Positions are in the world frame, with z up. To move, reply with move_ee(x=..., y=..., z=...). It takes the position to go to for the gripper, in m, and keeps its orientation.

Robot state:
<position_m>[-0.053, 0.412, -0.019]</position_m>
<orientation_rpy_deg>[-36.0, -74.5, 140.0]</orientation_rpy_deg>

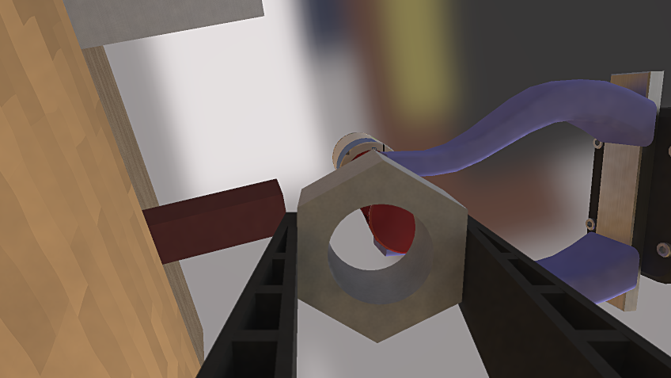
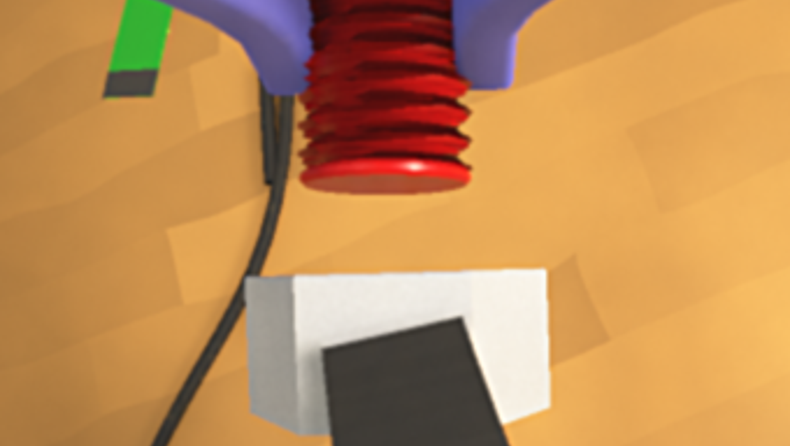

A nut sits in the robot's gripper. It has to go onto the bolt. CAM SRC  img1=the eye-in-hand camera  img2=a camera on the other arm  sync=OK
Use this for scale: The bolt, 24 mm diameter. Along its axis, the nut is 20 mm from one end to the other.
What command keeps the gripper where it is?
move_ee(x=-0.053, y=0.412, z=-0.019)
